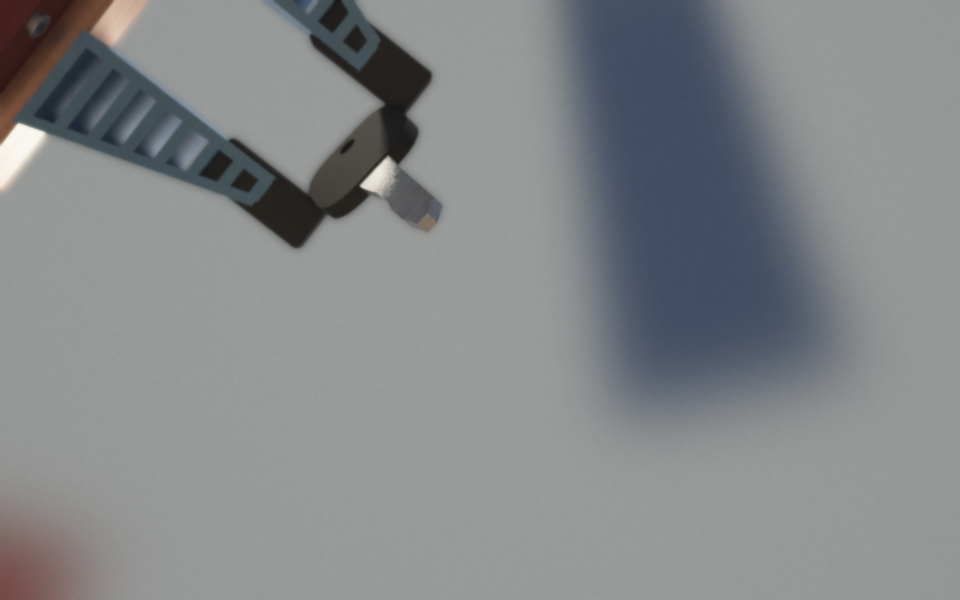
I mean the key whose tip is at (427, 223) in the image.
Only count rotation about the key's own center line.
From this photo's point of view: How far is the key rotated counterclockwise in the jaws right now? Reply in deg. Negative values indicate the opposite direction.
-4

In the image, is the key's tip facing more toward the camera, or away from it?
Toward

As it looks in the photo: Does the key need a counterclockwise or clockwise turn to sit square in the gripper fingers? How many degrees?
Counterclockwise, 4 degrees
